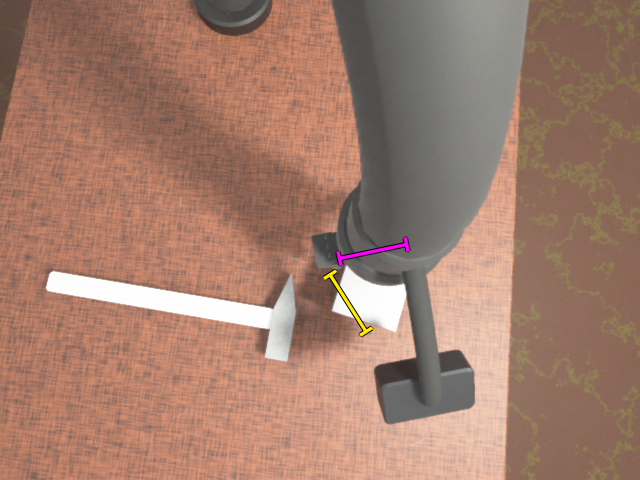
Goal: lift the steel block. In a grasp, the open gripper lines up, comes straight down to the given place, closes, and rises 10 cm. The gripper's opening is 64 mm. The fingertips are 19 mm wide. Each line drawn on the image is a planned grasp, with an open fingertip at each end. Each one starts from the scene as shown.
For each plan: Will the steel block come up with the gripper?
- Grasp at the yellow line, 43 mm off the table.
No.
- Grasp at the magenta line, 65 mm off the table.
No.
